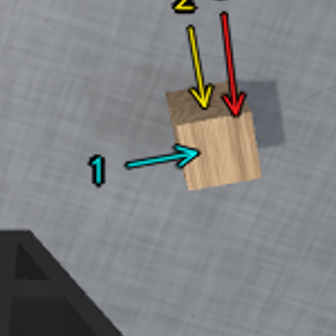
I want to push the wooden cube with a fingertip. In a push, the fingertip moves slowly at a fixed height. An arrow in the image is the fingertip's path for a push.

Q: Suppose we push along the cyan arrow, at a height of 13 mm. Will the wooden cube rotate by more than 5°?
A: Yes.
